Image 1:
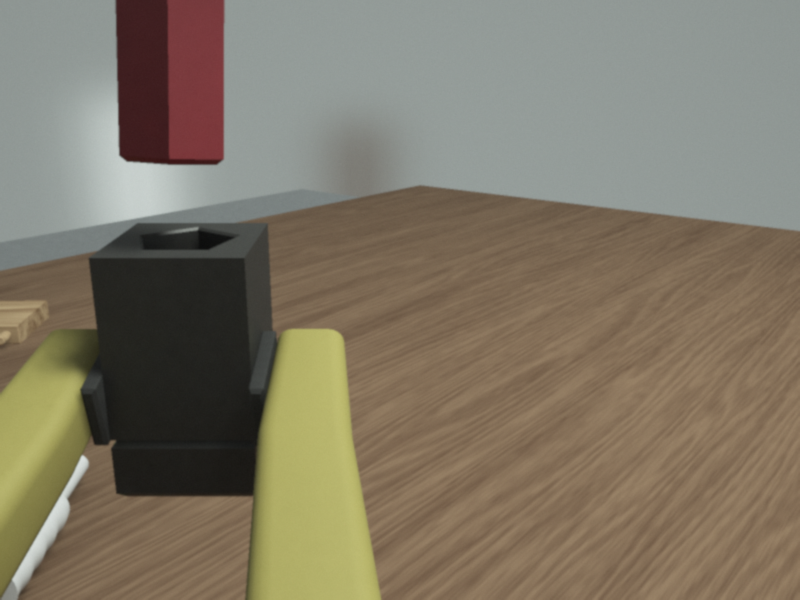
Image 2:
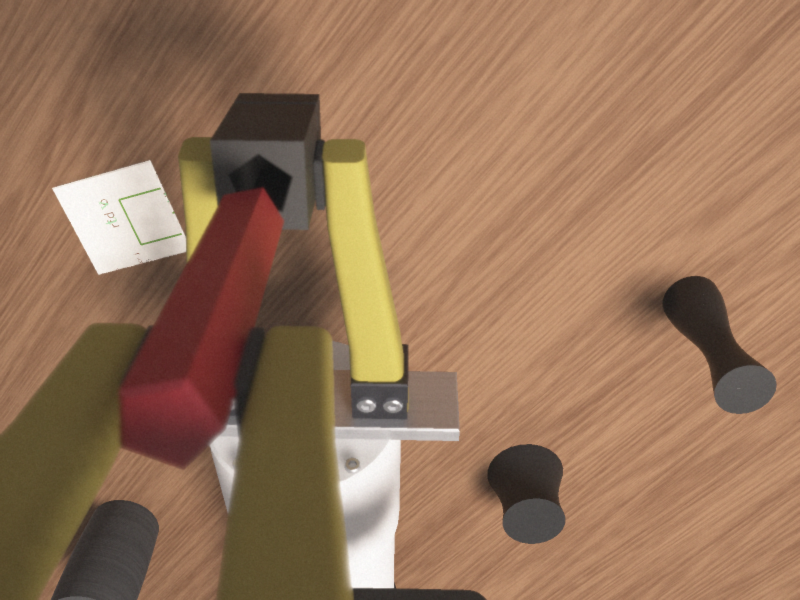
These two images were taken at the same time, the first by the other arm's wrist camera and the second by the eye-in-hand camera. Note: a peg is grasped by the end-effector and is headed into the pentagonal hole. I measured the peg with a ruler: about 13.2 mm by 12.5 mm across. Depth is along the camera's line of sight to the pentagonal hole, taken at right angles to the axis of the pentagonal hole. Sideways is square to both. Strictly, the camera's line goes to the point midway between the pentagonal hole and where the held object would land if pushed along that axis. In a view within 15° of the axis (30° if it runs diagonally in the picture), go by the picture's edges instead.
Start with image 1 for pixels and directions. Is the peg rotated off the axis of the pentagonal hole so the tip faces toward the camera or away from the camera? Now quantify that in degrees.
Toward, 5°
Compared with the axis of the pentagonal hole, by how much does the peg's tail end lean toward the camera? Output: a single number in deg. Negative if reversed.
-5
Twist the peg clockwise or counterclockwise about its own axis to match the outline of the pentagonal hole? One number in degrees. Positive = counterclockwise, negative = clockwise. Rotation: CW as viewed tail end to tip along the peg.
25
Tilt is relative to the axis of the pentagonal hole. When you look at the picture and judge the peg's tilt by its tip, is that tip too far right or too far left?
The tip is too far left.
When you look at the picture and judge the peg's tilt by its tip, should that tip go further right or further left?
The tip should go further right.
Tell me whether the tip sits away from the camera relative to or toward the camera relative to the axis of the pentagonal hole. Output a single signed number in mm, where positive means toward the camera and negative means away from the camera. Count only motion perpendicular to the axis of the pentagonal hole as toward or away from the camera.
1.8
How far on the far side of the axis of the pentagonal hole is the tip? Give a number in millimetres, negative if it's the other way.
-1.8
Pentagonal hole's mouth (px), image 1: [186, 238]
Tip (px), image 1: [173, 162]
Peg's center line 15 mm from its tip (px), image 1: [172, 44]
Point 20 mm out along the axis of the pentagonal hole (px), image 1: [174, 90]
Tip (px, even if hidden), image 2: [250, 215]
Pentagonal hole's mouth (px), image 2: [260, 186]
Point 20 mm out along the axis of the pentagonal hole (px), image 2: [244, 226]
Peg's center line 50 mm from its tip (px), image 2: [206, 326]
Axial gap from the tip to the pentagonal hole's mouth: 10.8 mm
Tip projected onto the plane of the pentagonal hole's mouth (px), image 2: [259, 194]
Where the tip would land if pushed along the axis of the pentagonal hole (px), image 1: [179, 242]
